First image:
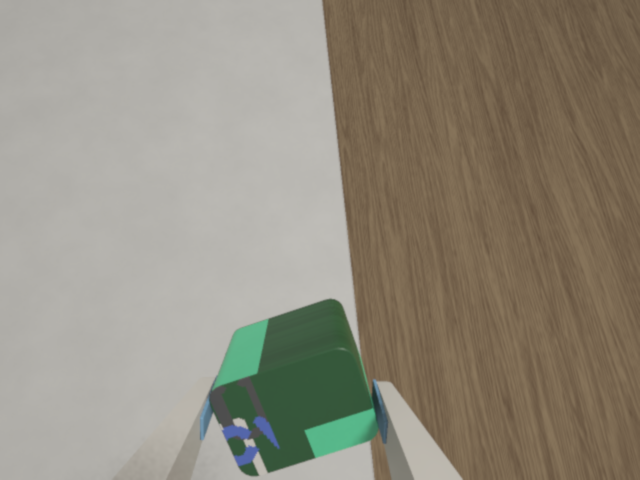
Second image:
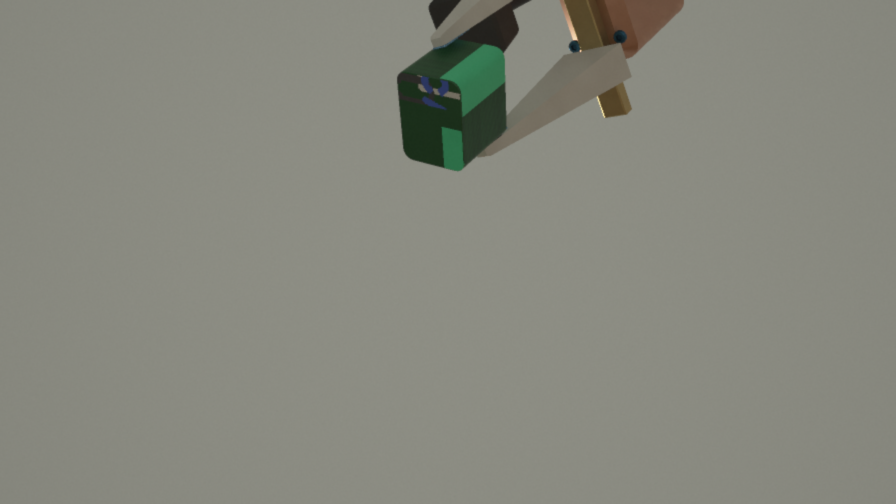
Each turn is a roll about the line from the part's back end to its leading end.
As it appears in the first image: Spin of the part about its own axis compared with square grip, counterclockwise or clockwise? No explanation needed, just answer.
counterclockwise

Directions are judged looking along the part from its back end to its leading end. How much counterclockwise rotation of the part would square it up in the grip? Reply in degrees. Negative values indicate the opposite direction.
-22

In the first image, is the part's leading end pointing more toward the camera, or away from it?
away
